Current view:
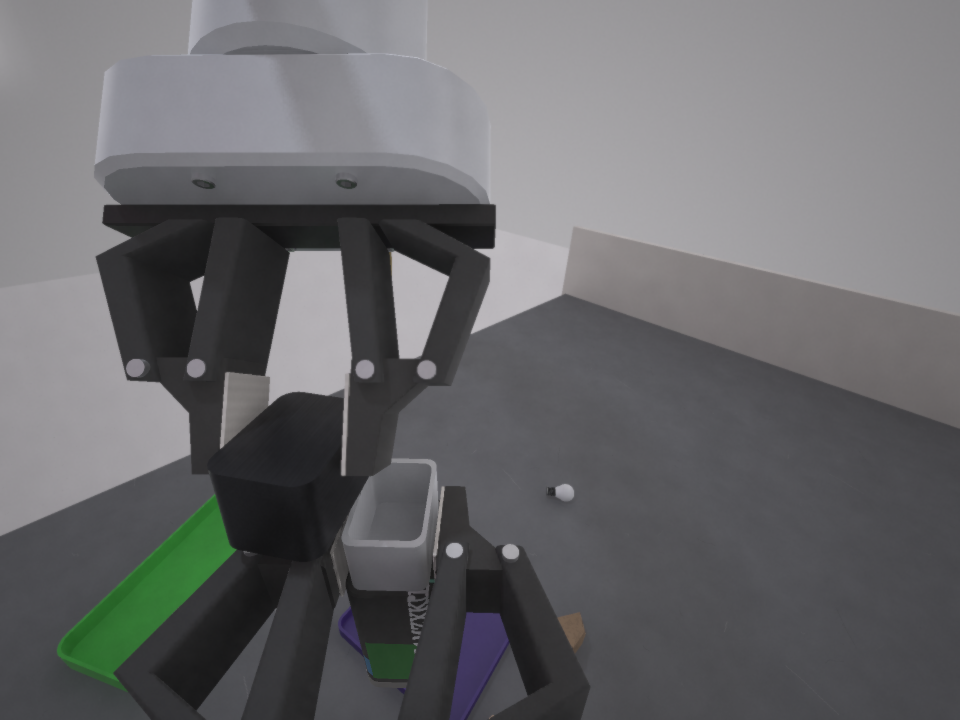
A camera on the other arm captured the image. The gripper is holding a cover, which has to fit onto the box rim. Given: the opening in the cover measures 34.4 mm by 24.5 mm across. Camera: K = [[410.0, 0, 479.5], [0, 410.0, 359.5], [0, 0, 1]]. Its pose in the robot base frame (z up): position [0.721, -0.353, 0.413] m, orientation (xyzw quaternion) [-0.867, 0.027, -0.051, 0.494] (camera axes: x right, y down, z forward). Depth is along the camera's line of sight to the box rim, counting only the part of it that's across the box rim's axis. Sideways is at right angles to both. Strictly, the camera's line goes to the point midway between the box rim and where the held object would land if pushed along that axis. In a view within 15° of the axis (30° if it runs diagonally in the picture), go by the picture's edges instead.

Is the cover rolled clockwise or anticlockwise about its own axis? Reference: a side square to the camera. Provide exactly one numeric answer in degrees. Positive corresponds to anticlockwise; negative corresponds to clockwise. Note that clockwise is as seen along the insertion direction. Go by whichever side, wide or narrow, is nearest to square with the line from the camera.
-35
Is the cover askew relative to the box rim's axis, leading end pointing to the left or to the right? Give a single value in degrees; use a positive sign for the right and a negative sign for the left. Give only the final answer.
-5
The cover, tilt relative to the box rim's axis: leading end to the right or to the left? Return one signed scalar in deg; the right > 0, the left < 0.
-5
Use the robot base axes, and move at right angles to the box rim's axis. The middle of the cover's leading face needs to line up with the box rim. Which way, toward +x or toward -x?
+x
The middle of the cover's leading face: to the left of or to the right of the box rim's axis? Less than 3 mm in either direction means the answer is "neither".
left
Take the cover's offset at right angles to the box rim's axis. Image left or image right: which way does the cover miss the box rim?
Image left
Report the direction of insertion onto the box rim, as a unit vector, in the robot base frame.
[0.05, -0.01, -1.00]
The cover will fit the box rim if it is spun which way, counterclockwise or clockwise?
counterclockwise
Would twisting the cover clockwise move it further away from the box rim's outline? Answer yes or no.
Yes
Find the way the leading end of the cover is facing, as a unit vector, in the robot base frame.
[-0.02, -0.06, -1.00]
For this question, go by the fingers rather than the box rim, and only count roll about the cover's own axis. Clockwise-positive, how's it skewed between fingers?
+8°
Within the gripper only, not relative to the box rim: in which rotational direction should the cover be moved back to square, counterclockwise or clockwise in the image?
Counterclockwise
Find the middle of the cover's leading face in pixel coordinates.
(306, 502)
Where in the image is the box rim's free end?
(393, 497)
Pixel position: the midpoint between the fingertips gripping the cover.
(299, 468)
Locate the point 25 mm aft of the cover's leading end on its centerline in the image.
(296, 432)
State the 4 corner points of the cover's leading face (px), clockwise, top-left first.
(297, 454), (374, 467), (319, 566), (219, 547)
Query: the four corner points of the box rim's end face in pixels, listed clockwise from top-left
(368, 457), (437, 459), (424, 547), (338, 545)
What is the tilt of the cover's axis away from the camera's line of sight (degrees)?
46°
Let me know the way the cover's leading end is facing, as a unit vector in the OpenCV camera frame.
[-0.08, 0.89, 0.45]
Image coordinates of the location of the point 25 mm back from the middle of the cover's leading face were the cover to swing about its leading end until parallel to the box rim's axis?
(287, 436)
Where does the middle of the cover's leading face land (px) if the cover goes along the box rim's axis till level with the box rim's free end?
(308, 507)
